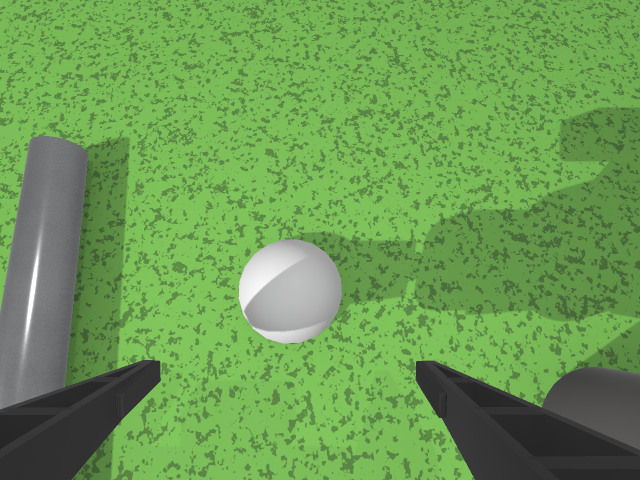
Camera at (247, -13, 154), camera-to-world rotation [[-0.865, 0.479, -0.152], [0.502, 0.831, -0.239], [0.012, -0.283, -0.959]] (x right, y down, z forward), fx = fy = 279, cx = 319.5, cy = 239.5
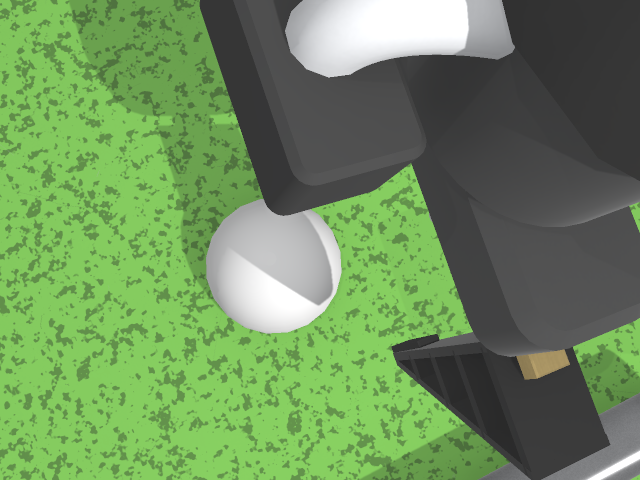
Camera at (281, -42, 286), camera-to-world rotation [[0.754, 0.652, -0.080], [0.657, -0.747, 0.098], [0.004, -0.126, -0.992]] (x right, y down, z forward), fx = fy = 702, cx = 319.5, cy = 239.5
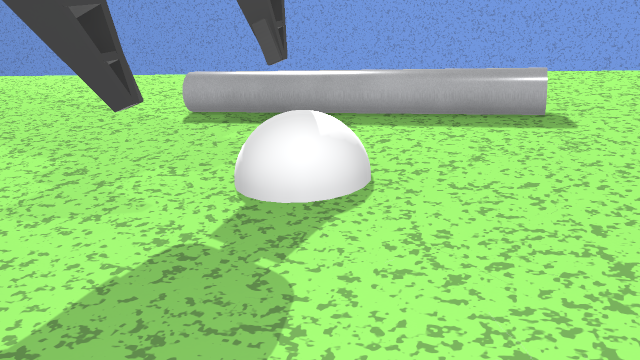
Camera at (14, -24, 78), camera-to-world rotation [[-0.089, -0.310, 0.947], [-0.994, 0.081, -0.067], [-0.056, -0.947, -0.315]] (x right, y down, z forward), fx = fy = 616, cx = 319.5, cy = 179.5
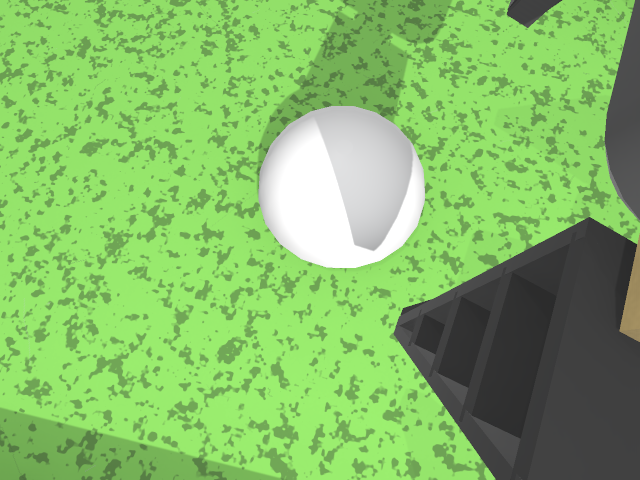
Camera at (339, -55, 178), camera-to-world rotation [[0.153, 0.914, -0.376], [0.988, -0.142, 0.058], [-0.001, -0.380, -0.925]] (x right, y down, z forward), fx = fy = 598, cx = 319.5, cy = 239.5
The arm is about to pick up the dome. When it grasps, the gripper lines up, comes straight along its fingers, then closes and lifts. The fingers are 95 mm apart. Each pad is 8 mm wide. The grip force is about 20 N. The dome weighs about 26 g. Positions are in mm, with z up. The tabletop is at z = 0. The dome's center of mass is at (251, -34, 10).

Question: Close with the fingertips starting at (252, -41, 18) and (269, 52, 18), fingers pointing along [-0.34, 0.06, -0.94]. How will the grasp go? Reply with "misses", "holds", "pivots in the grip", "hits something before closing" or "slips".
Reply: hits something before closing
